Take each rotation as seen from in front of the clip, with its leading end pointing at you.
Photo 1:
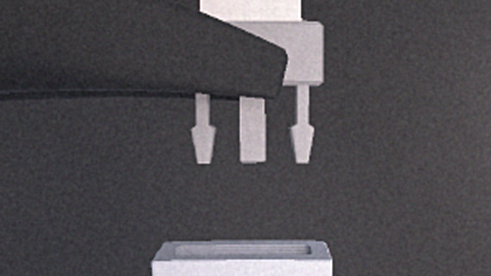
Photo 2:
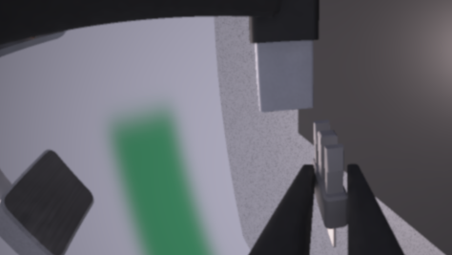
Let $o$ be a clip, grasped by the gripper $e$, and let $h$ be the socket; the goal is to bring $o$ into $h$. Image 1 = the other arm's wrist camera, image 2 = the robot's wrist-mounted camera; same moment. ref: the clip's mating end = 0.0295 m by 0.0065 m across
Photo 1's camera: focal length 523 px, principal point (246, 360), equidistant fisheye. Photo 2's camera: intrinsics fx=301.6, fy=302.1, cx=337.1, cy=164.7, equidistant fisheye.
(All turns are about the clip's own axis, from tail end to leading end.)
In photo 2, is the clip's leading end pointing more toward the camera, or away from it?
toward
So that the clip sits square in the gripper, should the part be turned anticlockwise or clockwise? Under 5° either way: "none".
clockwise
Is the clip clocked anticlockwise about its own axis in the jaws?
yes
